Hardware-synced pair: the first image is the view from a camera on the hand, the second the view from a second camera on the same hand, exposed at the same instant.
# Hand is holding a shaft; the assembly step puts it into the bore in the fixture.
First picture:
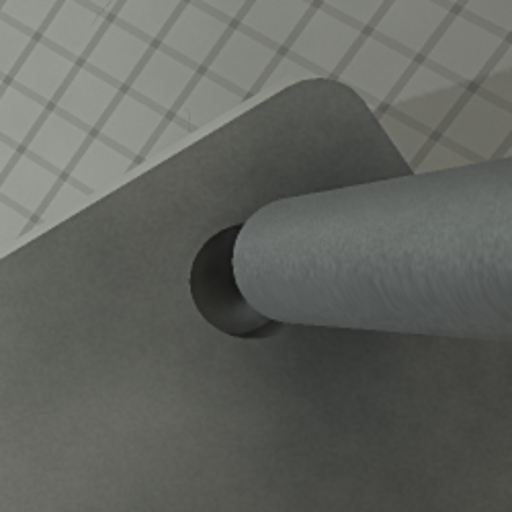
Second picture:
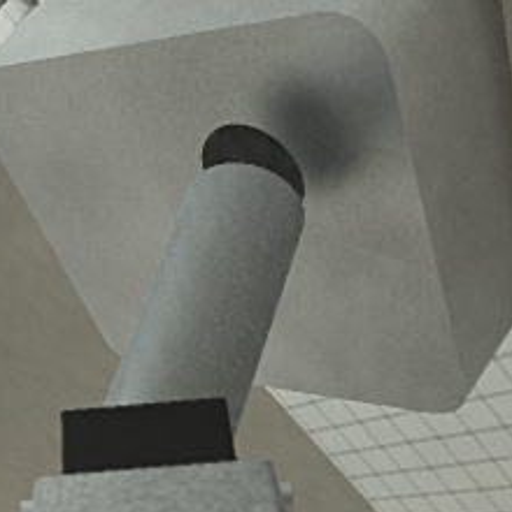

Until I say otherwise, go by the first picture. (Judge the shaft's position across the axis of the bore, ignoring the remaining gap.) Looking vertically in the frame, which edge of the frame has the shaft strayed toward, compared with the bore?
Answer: The top edge
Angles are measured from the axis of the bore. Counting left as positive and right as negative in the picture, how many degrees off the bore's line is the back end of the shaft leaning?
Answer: -16°
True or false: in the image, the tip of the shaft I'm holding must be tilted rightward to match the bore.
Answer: True
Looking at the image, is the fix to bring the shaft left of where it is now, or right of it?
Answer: The fix is to bring it left.
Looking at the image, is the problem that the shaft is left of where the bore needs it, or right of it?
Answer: It's right of it.
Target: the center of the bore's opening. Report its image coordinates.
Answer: (252, 280)
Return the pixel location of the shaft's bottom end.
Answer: (294, 260)
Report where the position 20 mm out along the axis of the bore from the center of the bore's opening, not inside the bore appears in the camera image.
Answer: (285, 279)
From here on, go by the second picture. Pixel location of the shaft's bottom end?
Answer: (244, 211)
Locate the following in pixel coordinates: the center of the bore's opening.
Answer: (251, 176)
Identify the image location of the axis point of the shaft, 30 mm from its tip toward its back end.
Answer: (190, 362)
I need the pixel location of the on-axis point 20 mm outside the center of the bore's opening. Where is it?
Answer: (186, 256)
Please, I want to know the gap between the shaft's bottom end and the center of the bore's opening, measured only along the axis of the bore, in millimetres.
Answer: 10 mm
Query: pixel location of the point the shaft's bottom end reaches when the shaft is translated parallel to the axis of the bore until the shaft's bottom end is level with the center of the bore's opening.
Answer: (275, 173)
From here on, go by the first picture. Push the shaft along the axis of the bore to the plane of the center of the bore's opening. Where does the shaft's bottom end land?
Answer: (277, 262)
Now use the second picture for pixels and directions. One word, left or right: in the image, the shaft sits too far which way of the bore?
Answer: right
